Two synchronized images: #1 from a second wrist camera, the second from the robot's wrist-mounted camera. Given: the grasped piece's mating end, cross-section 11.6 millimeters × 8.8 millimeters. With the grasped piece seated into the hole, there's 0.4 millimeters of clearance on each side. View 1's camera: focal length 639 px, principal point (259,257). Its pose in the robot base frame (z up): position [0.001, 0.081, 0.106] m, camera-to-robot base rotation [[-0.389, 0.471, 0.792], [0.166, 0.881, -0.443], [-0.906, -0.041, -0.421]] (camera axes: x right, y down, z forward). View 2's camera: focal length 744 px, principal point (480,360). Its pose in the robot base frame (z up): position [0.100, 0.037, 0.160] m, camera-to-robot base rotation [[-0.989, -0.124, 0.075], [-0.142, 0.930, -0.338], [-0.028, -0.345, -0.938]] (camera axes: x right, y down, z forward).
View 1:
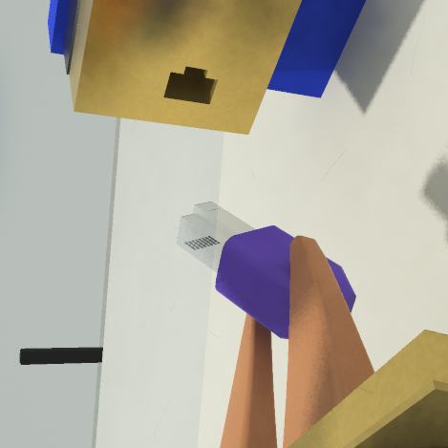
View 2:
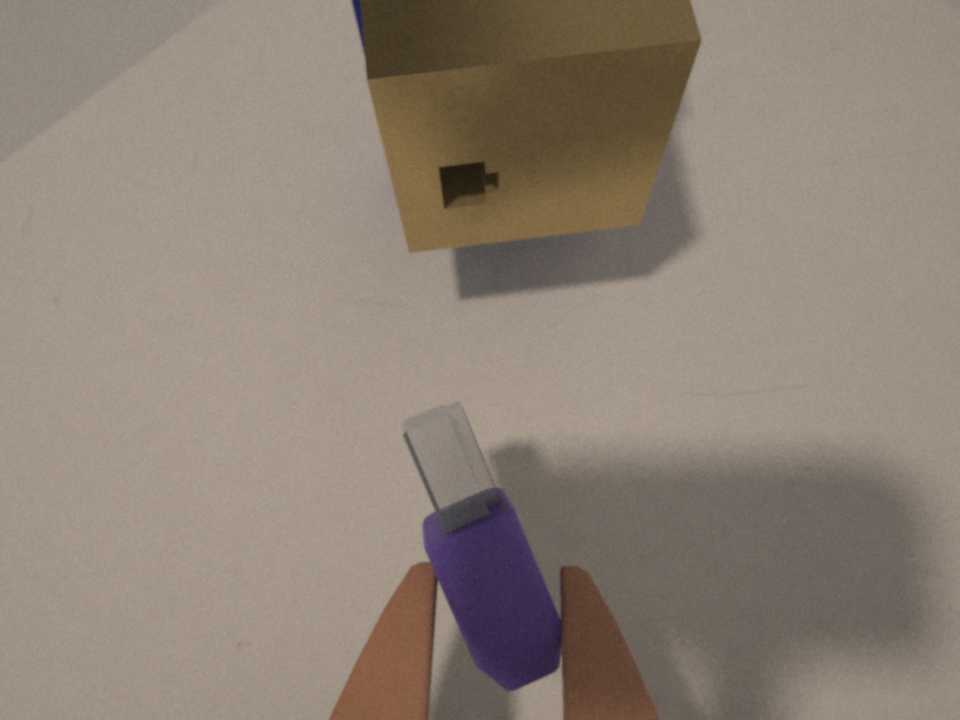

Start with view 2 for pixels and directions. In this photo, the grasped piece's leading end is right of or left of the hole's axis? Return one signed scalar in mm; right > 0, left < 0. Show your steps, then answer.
Tip at (423,417), hole at (463,186)
Gap along the axis ≈ 39.2 mm
Pushed straight in, it lands at (400,181)
Its miss has a component of 62.3 px left
Scale that way ≈ 6.22 px/mm
Offset = 62.3 / 6.22 = 10.0 mm
Answer: -10.0

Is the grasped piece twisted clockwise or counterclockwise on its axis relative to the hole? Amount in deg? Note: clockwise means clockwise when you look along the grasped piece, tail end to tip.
Clockwise, 1 degree

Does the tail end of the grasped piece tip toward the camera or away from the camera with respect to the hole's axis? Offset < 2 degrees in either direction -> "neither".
Away

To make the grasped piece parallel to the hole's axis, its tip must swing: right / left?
Right

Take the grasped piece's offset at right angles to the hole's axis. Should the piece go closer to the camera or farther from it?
Farther

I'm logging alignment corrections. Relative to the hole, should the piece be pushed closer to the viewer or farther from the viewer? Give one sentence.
It should be pushed farther from the viewer.
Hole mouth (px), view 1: (190,88)
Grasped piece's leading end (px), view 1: (198,225)
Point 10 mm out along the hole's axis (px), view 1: (198,112)
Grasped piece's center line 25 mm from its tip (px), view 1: (280,280)
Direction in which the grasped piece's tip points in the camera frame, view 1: [-0.70, -0.47, 0.54]
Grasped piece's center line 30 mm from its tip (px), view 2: (503,607)
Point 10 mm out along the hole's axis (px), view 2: (470,240)
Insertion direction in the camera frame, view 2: [-0.12, -0.93, 0.35]
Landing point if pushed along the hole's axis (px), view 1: (167,119)

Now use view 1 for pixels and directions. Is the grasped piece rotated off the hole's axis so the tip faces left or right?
Left

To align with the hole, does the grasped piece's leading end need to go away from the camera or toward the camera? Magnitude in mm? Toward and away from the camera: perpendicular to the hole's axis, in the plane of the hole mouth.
Toward, 6.9 mm
